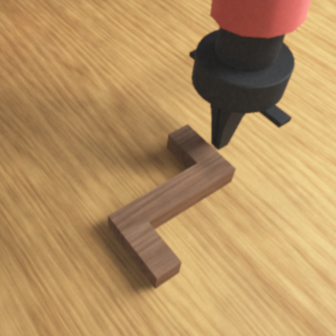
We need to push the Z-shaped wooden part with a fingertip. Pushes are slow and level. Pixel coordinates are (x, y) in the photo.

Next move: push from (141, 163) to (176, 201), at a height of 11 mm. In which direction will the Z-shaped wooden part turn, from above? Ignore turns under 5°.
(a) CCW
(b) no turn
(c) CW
b
